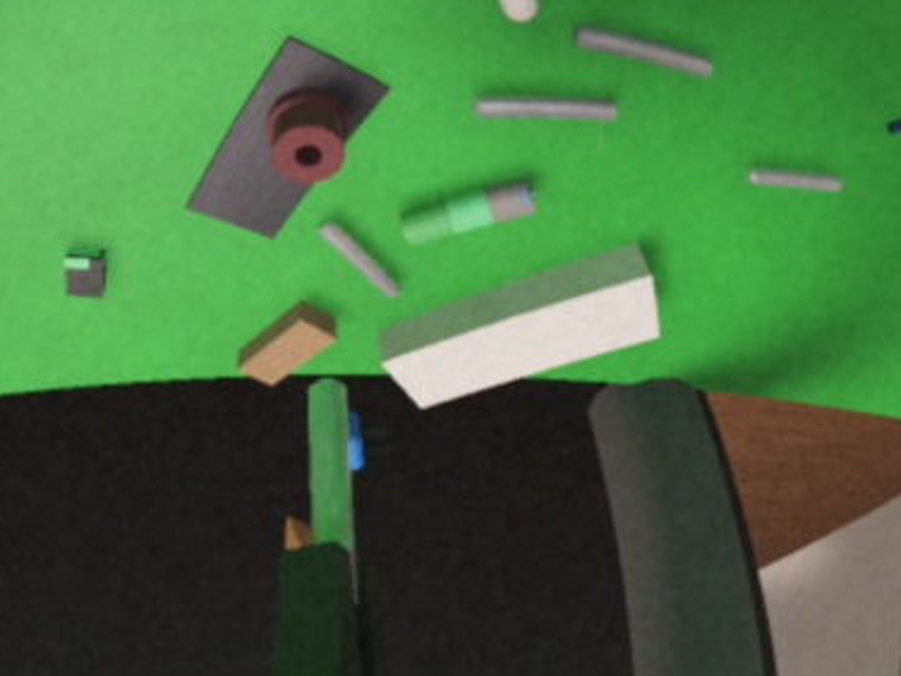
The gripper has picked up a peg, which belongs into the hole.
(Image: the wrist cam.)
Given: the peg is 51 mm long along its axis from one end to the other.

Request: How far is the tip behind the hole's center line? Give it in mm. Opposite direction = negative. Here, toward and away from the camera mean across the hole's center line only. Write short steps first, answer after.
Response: Tip at (327, 385), hole at (308, 156)
Gap along the axis ≈ 83.9 mm
Pushed straight in, it lands at (315, 169)
Its miss has a component of 14.1 px away from the viewer
Scale that way ≈ 2.55 px/mm
Offset = 14.1 / 2.55 = 5.5 mm
Final answer: 5.5
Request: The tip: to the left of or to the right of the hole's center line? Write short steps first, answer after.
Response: Tip at (327, 385), hole at (308, 156)
Gap along the axis ≈ 83.9 mm
Pushed straight in, it lands at (315, 169)
Its miss has a component of 5.9 px to the right
Scale that way ≈ 3.28 px/mm
Offset = 5.9 / 3.28 = 1.8 mm
Final answer: right
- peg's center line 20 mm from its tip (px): (330, 465)
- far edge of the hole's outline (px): (309, 167)
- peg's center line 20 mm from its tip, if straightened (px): (331, 465)
